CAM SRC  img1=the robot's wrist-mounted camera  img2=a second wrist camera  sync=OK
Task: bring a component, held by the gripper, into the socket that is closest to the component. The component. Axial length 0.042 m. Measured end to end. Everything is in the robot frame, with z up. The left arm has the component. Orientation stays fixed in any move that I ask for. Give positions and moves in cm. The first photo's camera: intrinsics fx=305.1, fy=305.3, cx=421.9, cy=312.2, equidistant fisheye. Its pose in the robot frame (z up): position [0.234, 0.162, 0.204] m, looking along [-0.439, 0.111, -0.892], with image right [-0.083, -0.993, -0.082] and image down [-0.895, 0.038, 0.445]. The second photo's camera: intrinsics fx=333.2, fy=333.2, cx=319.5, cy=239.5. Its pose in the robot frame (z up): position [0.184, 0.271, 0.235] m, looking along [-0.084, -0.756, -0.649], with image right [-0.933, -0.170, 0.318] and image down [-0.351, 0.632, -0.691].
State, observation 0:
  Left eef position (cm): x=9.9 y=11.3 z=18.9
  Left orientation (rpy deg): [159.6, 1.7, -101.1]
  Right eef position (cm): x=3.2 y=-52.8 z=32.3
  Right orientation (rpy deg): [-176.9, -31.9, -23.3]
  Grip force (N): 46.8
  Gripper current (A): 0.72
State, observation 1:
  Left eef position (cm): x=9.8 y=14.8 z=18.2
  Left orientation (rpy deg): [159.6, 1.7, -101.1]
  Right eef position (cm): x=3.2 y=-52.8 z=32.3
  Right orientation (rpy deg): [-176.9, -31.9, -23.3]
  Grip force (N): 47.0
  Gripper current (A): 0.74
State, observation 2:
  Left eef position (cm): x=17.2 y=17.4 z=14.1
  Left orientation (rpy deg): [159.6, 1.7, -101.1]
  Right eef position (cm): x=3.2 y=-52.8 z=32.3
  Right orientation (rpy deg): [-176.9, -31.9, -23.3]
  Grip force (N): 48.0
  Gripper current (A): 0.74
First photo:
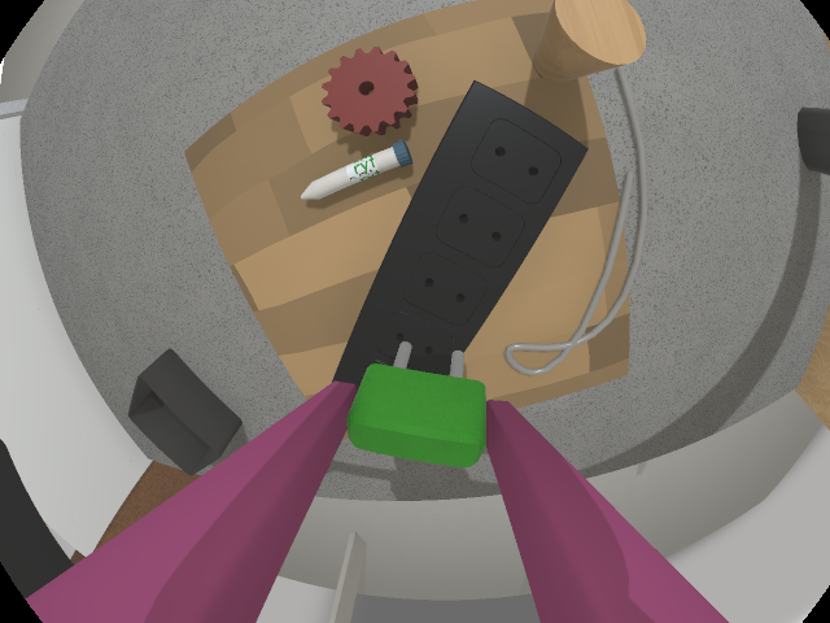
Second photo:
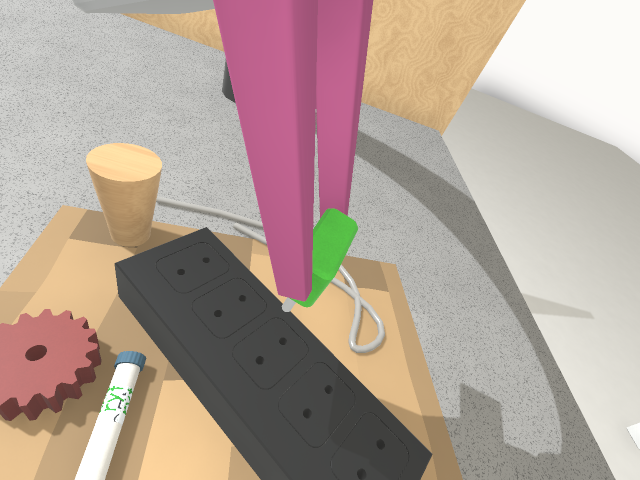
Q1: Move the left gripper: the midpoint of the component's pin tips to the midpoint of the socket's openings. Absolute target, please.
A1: x=17.0 y=17.0 z=8.0
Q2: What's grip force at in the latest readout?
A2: 48.0 N
